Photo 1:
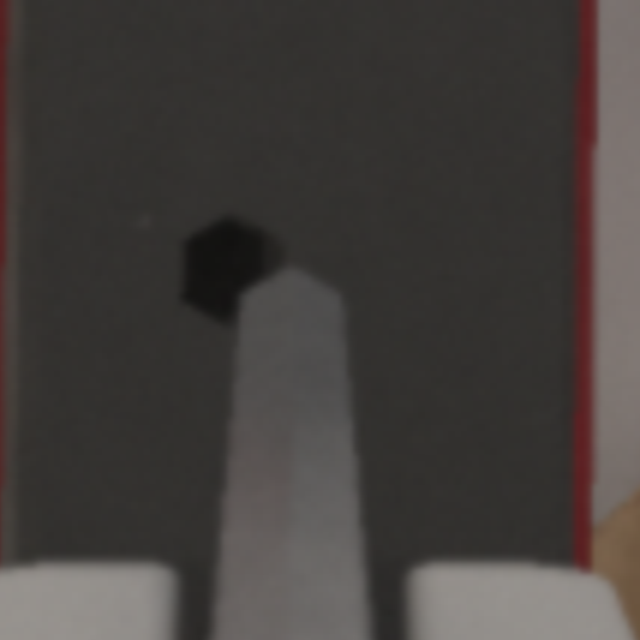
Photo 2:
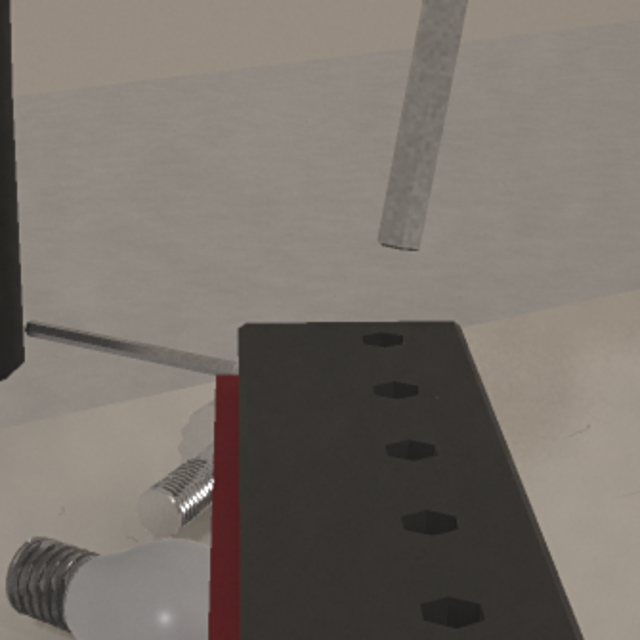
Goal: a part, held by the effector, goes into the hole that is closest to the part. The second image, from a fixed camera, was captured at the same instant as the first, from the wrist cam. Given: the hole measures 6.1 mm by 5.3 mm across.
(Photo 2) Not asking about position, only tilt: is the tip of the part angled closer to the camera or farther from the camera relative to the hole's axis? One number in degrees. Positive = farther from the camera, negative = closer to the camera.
-9
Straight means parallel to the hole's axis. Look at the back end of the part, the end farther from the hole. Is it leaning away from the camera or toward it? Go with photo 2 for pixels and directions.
Away
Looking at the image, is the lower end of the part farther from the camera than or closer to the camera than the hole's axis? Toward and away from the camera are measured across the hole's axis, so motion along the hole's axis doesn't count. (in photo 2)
Farther
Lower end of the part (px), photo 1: (291, 321)
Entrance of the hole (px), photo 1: (232, 271)
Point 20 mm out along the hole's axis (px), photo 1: (303, 285)
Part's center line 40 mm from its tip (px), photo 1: (291, 537)
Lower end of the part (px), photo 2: (397, 247)
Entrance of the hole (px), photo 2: (395, 390)
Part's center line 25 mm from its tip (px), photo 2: (440, 25)
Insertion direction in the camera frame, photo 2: [0.02, 0.93, 0.37]
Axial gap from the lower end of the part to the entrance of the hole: 16.8 mm
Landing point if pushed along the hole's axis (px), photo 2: (394, 385)
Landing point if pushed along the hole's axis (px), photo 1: (233, 305)
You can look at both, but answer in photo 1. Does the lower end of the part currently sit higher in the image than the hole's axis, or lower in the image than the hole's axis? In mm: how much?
Lower, 1.8 mm
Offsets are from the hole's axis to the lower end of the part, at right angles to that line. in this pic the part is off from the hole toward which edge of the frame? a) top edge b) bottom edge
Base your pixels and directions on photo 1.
b
